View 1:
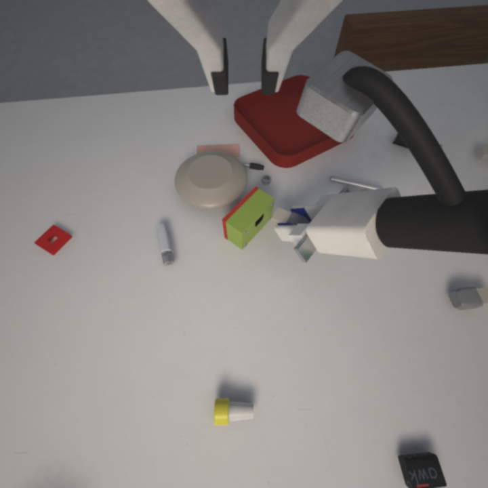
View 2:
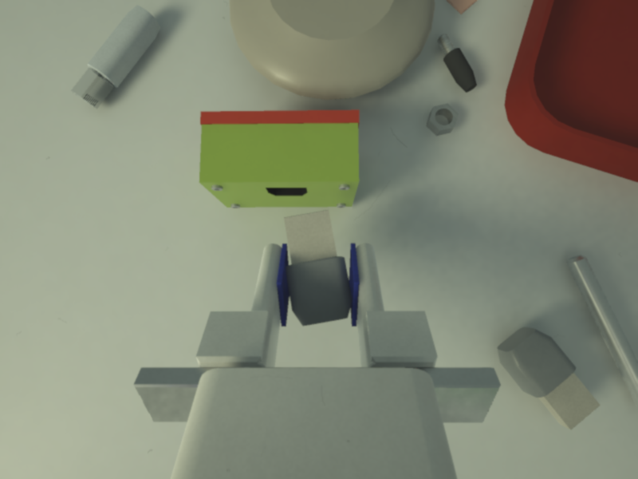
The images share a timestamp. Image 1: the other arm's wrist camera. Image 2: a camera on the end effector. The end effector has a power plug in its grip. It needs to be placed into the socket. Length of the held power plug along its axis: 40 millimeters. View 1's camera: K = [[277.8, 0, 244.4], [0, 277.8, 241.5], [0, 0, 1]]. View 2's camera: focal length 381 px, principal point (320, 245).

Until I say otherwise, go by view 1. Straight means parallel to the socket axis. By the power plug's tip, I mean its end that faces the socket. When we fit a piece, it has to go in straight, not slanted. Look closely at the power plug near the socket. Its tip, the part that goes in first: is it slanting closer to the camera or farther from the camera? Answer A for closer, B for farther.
A

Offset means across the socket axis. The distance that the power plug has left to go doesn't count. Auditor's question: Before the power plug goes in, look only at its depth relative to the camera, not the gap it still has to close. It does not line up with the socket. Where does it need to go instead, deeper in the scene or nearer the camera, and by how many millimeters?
Deeper in the scene, 8 mm

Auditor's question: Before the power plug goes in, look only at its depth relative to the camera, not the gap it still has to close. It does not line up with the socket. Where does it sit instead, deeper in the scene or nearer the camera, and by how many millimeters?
Nearer the camera, 8 mm

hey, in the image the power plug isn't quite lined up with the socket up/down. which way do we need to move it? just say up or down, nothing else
down

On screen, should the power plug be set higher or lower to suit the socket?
lower

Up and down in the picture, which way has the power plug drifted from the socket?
Up

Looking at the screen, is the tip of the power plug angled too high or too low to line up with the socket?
Too low
